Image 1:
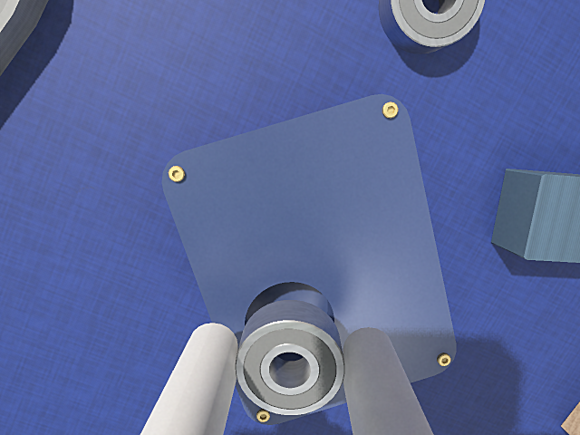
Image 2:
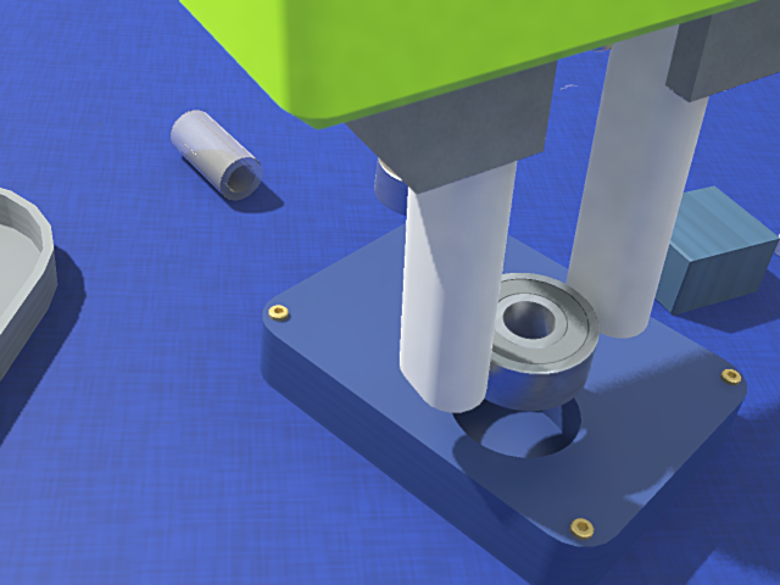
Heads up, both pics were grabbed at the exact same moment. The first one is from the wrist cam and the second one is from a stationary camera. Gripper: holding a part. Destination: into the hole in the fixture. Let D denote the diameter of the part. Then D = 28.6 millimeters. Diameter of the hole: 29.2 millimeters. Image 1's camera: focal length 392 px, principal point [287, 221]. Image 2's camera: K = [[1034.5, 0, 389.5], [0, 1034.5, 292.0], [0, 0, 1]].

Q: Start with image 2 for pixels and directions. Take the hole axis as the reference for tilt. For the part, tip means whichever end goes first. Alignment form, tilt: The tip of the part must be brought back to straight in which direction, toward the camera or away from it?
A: The tip must be brought back 6° toward the camera.
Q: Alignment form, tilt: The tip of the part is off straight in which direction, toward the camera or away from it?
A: The tip is off straight by 6° away from the camera.
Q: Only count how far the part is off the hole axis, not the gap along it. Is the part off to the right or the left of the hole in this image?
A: The left
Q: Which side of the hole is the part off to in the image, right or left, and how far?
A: Left, 1.4 mm
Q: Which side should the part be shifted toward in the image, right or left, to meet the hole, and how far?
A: Right, 1.4 mm
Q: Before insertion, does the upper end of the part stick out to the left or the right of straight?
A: left
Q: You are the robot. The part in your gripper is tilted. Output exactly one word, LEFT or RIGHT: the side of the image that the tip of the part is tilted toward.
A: RIGHT
